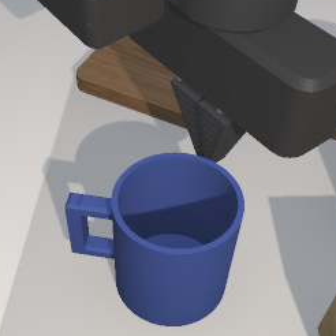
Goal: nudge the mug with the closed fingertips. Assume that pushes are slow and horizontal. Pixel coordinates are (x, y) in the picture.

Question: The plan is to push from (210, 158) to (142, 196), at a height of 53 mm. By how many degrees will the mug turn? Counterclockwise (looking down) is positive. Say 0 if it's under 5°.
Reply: 28
